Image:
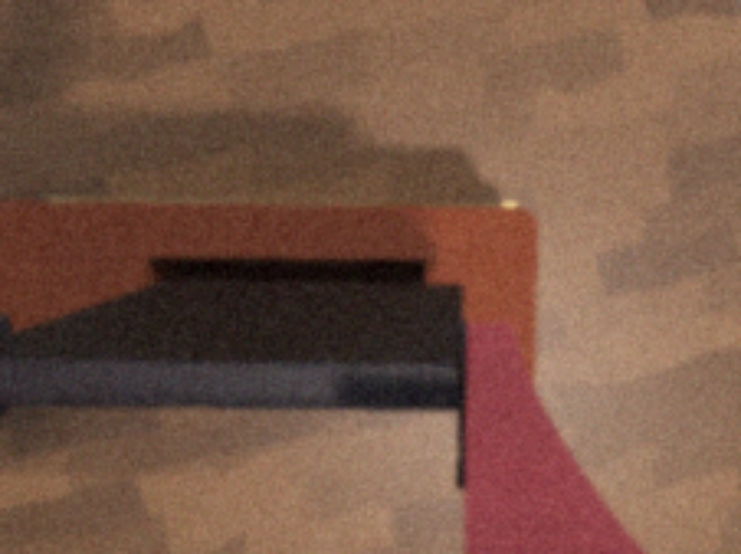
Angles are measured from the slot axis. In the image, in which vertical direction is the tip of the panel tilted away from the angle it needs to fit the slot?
Up

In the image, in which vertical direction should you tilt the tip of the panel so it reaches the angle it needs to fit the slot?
Down

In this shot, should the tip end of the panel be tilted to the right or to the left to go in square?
It should be tilted to the left.

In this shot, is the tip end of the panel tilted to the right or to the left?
It's tilted to the right.

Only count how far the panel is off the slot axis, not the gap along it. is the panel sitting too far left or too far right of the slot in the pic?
too far right

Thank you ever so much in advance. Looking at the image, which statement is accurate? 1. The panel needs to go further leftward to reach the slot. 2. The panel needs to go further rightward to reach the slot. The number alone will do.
1

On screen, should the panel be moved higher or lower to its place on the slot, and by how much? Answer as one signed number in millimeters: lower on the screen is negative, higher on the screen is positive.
+2 mm

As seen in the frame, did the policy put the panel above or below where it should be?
Below
